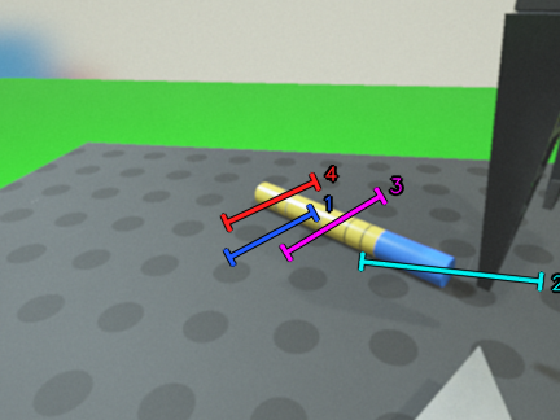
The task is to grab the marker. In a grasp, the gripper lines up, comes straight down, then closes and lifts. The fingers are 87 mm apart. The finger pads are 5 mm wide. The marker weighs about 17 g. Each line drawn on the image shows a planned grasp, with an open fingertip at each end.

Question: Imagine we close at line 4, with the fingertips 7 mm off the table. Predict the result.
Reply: It's held firmly, and lifts cleanly.
